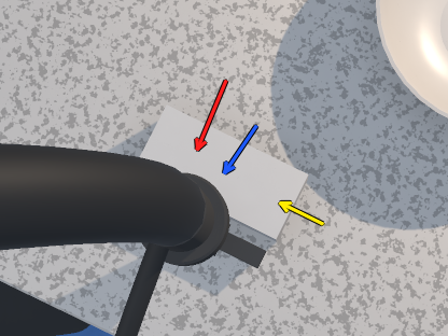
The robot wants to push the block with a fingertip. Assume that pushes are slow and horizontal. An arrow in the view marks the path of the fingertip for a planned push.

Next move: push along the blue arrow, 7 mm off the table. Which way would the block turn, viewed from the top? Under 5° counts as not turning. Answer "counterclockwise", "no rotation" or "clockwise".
no rotation
